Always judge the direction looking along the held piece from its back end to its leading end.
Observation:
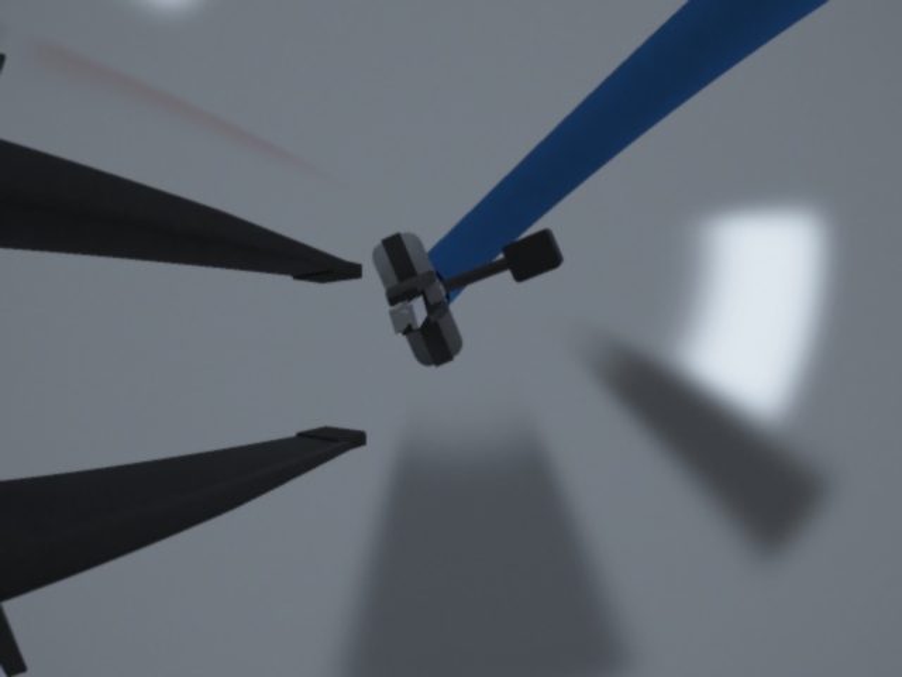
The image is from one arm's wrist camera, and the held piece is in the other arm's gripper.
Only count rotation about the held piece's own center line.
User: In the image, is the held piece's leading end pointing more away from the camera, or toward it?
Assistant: Toward
